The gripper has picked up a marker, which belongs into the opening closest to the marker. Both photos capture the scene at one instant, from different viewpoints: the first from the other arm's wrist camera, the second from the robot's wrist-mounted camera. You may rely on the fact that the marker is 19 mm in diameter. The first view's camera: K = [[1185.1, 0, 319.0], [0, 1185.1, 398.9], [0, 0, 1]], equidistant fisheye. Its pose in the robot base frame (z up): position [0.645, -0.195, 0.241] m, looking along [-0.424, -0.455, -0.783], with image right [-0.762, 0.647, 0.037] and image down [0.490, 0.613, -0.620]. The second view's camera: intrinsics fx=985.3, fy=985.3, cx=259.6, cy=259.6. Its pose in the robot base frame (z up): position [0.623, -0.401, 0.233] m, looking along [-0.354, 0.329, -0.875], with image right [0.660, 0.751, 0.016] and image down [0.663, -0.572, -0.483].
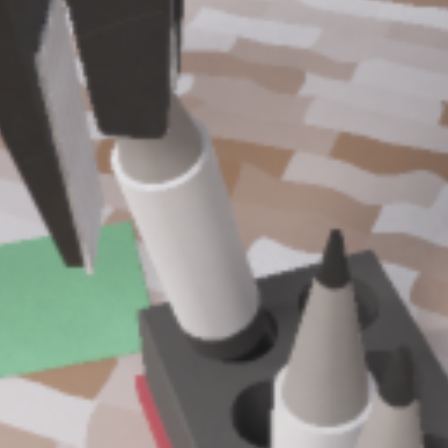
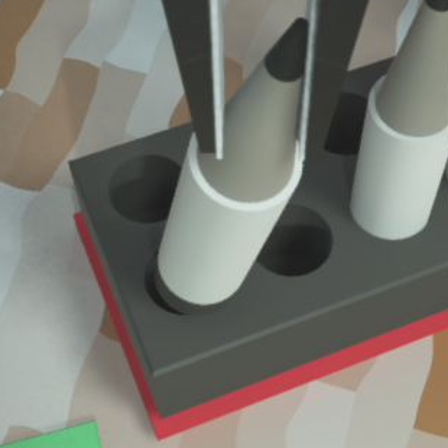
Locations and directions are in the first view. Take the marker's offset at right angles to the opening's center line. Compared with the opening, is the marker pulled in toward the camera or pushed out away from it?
Pulled in
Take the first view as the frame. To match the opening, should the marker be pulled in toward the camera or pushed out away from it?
Pushed out
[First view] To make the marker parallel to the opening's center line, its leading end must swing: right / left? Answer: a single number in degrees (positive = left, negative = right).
10
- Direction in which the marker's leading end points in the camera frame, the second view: [-0.19, 0.33, 0.93]
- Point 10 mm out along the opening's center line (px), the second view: [184, 255]
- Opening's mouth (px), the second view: [187, 276]
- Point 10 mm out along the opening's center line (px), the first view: [235, 302]
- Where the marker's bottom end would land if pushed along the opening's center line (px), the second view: [197, 285]
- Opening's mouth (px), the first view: [236, 331]
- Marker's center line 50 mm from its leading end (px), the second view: [233, 187]
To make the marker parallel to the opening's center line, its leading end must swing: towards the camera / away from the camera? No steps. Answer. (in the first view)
Towards
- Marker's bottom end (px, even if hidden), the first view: [226, 326]
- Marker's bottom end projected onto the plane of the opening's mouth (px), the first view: [226, 338]
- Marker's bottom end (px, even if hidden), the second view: [196, 276]
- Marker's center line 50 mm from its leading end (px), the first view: [176, 192]
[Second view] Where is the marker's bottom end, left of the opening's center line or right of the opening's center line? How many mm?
Right, 2.1 mm
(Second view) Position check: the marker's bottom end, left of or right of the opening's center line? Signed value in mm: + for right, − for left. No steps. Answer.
2.1
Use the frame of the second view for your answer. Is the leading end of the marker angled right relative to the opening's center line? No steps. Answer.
No
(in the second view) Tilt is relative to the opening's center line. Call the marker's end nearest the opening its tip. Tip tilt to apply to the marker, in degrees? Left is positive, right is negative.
-9°
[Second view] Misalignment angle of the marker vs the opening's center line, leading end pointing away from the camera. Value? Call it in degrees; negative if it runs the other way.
11
